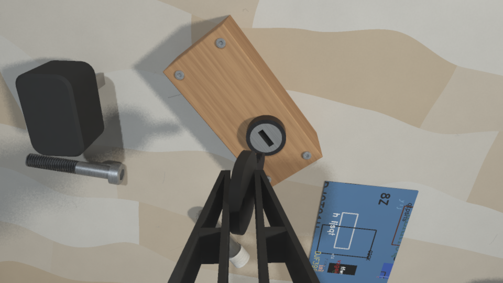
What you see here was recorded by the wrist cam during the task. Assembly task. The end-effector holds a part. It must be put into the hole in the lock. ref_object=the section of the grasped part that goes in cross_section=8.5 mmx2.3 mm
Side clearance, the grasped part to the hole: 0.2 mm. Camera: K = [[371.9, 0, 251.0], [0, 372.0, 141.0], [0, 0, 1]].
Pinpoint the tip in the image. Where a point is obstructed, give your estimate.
[262, 155]
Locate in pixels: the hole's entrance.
[265, 138]
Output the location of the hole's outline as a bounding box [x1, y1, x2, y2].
[257, 129, 274, 146]
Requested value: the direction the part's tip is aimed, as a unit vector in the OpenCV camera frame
[0.22, -0.34, 0.92]
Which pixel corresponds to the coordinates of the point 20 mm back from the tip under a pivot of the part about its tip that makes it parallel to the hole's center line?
[260, 182]
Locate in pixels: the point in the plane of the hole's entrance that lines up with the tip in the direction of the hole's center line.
[263, 135]
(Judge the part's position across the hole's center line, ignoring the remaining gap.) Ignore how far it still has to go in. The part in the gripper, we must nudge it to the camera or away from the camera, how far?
Away from the camera, 1.5 mm.
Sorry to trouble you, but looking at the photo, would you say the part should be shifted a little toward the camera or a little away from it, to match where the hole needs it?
away
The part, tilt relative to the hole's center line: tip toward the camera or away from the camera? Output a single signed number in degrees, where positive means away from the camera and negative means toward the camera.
5
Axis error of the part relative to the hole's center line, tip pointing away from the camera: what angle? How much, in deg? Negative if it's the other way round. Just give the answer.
5
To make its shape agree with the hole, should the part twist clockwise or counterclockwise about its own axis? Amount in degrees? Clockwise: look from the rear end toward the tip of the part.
counterclockwise, 37°
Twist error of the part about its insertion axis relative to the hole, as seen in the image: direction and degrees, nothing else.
clockwise 37°
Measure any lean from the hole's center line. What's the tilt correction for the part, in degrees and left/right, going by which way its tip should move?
10° left
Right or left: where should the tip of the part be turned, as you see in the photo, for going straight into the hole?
left
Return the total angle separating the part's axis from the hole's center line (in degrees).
11°
